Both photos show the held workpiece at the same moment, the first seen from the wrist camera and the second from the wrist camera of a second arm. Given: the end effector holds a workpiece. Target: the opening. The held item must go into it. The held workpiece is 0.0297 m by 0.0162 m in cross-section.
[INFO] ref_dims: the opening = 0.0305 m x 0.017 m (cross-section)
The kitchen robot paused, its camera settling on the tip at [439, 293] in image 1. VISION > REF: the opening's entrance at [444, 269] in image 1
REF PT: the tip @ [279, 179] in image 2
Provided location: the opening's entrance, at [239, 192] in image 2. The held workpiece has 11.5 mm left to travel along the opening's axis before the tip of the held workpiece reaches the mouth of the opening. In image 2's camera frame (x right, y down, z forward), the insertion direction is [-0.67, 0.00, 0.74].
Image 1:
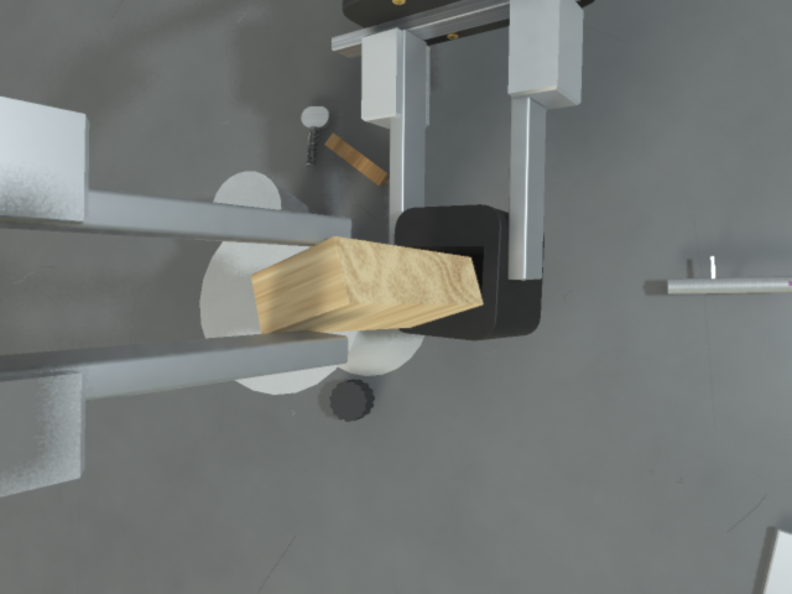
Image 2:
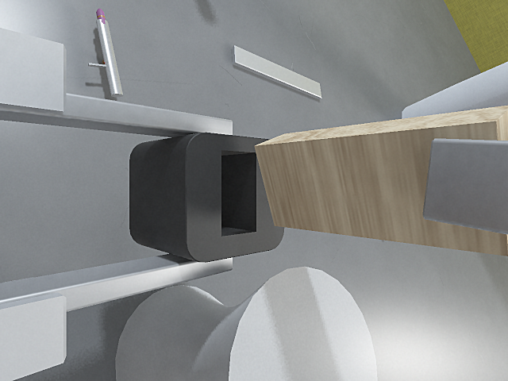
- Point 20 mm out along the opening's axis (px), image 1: [415, 266]
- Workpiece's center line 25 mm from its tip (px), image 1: [398, 292]
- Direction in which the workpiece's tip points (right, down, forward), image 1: [0.58, 0.04, 0.81]
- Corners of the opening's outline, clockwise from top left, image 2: [221, 150], [256, 152], [256, 231], [221, 236]
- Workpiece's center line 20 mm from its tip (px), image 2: [325, 179]
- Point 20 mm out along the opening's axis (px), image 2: [279, 194]
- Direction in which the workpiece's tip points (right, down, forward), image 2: [-0.67, 0.00, 0.74]
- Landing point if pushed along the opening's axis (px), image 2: [257, 179]
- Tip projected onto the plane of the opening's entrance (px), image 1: [455, 294]
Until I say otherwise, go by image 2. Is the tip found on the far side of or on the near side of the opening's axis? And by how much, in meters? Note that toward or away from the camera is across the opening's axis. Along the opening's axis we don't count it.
0.0088 m to the far side
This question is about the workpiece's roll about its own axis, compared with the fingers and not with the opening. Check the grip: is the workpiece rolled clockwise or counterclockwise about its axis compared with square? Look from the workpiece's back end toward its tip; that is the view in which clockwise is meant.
Counterclockwise
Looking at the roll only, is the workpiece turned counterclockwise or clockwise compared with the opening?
Counterclockwise
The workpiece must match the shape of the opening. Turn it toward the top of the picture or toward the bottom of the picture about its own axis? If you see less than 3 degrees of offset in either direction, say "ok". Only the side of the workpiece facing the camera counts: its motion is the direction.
Up
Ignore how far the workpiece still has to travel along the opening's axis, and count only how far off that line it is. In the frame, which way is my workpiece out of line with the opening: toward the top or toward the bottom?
top
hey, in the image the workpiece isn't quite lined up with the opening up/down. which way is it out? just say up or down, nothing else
up
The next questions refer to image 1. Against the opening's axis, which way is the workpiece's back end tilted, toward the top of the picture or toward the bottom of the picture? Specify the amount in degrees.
0 degrees
